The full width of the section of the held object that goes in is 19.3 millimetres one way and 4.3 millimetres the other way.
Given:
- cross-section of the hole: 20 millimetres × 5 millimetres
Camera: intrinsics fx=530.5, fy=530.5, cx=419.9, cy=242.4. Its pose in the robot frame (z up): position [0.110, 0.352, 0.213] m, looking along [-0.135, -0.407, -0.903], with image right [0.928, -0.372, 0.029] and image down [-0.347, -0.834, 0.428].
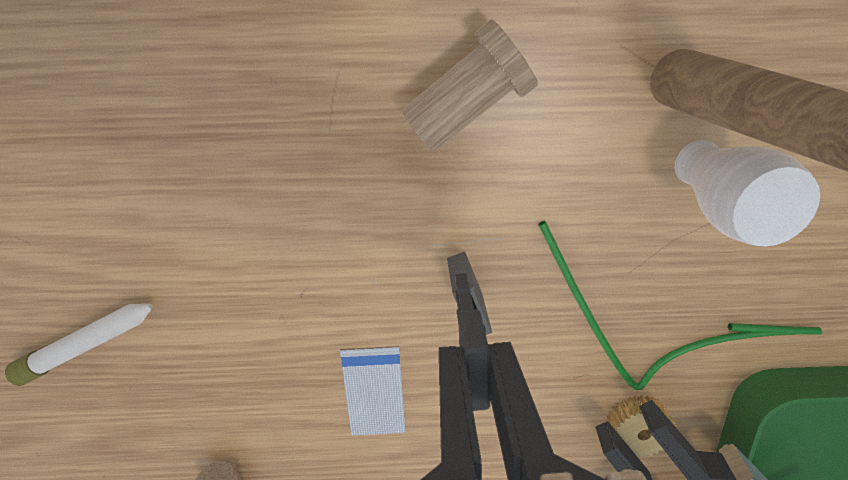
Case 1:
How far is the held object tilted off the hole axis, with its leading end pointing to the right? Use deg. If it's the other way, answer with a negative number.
0

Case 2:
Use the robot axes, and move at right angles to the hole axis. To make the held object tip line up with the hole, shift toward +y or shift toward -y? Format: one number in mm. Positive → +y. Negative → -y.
-16.5

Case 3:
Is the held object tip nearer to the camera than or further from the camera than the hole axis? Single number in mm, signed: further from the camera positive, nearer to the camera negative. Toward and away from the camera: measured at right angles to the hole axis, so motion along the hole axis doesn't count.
-16.2

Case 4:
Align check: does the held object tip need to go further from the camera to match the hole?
yes

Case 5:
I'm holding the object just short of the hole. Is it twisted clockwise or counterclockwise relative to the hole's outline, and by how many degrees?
Clockwise, 18 degrees.

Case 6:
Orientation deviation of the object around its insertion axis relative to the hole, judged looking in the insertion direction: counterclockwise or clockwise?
clockwise

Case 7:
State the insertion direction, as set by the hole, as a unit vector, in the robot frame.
[0.00, 0.00, -1.00]

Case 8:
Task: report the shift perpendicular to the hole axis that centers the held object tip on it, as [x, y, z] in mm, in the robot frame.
[0.1, -16.5, 0.0]

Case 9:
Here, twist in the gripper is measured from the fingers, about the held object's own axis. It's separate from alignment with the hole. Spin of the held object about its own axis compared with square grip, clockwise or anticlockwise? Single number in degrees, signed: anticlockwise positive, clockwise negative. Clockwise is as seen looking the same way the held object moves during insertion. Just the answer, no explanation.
0
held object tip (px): (461, 293)
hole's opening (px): (473, 314)
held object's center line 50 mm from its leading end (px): (478, 382)
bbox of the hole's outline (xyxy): [458, 292, 486, 335]
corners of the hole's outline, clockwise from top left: (458, 296), (470, 292), (486, 331), (475, 335)
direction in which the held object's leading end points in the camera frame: [-0.03, -0.43, 0.90]
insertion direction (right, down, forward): [-0.03, -0.43, 0.90]

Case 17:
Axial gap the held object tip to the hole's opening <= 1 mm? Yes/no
no
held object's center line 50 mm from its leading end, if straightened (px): (478, 382)
